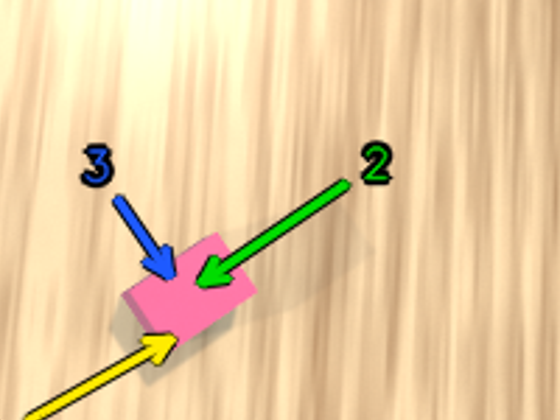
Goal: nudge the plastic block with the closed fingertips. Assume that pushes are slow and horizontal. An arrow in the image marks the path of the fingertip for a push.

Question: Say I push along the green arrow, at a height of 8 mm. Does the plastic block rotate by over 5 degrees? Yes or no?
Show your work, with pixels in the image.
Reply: The push goes from [344, 184] to [202, 281].
In the image, it goes mostly left.
The center of mass is at [186, 292].
The push's line passes through the center of mass.
Pushing left, through the center of mass, slides it with almost no turn.
Answer: No
